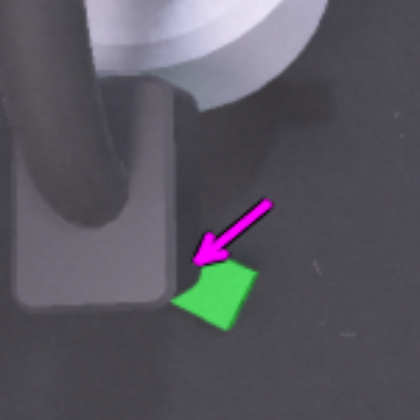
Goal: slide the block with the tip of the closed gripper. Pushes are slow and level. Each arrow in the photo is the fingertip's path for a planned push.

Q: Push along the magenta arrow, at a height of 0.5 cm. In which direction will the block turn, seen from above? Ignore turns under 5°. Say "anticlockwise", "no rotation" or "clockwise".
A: anticlockwise
